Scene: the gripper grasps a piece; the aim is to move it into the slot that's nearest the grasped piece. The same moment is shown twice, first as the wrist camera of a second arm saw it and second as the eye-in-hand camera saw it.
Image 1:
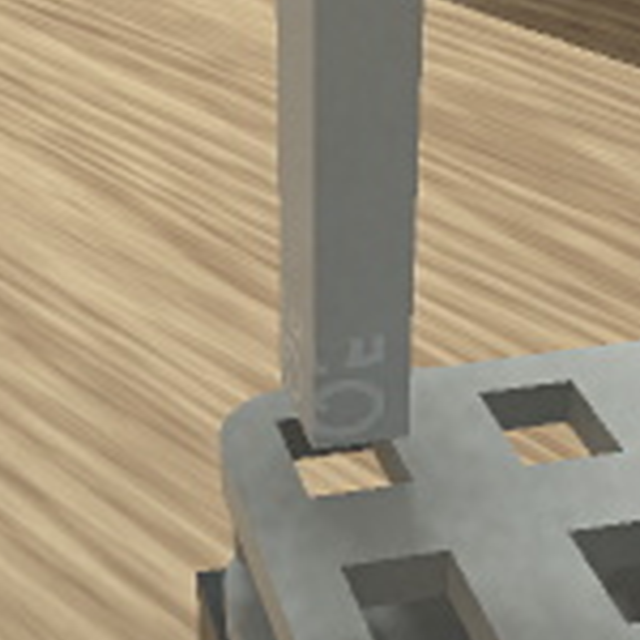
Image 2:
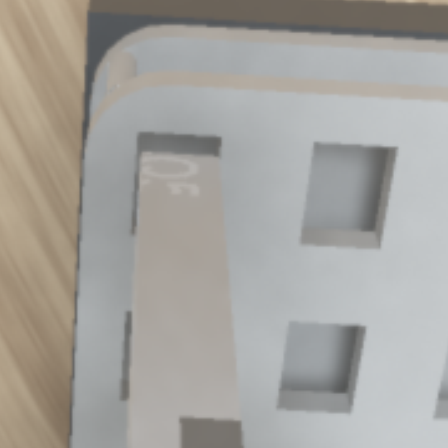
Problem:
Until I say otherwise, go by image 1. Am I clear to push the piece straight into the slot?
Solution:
Yes. It's lined up and straight, so push it straight in.
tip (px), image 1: [342, 408]
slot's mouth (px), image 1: [342, 450]
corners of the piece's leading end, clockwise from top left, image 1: [280, 380], [370, 368], [408, 437], [313, 450]
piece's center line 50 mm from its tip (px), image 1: [347, 35]
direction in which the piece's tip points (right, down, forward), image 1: [0.00, 0.83, 0.56]
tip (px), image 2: [175, 203]
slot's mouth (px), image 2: [175, 186]
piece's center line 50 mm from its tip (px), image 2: [178, 364]
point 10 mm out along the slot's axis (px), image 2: [176, 212]
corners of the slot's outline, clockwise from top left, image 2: [137, 131], [221, 136], [211, 239], [130, 234]
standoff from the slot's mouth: 7 mm
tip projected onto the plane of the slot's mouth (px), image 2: [175, 186]
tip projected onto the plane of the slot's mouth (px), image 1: [342, 450]
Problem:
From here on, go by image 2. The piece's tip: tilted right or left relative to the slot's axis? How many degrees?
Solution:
0°
